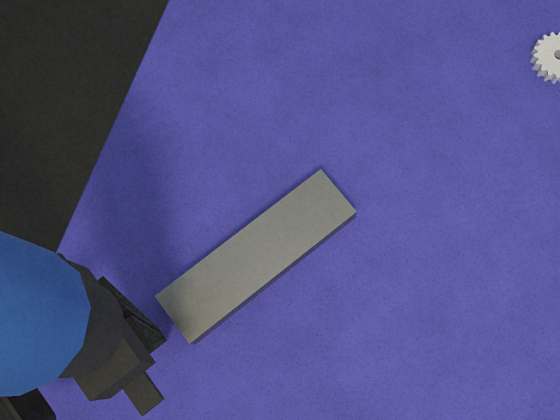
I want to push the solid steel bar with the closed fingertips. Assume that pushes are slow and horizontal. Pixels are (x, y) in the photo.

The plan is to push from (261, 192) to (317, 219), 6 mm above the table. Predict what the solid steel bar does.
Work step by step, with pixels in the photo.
In the photo, it goes mostly right.
The center of mass is at (259, 255).
The push's line passes above the center of mass.
Pushing right, above the center of mass, turns it clockwise.
Answer: It slides, and turns clockwise by about 20° (seen from above).
